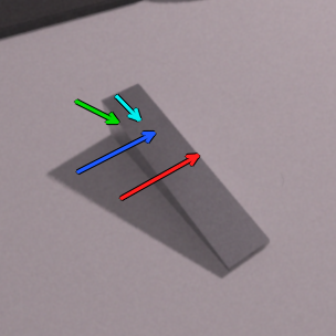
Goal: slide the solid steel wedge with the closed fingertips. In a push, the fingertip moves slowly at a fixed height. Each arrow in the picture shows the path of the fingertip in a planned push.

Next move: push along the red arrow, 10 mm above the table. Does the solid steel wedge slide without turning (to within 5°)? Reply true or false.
false
